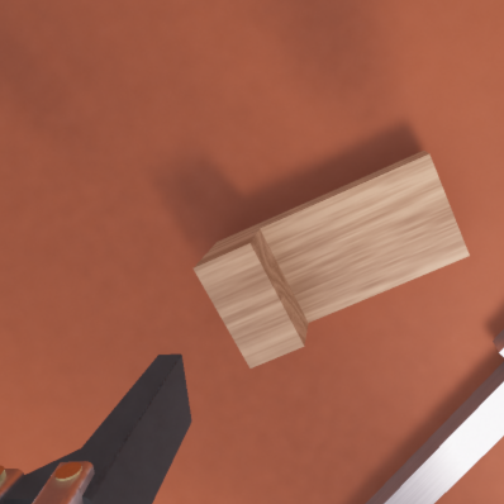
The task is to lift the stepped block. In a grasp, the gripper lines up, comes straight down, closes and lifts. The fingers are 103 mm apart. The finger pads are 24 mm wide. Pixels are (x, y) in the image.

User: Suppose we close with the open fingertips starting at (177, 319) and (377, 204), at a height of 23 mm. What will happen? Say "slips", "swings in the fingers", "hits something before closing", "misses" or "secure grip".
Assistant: secure grip
